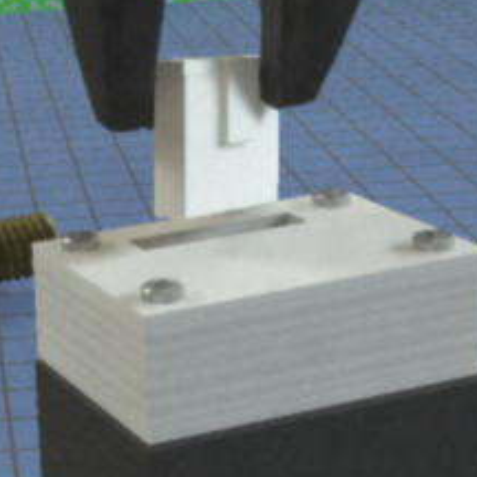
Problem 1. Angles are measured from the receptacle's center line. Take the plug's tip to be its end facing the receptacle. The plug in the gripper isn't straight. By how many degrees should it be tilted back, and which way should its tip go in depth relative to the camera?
10°, tip away from the camera
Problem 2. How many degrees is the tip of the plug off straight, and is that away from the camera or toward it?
10°, toward the camera
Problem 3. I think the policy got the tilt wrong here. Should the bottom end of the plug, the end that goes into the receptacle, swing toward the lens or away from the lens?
away
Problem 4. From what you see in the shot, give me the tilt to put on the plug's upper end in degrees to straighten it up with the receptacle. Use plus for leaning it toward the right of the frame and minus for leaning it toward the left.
-2°
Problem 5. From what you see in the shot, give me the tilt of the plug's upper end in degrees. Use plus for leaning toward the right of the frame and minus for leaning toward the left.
2°
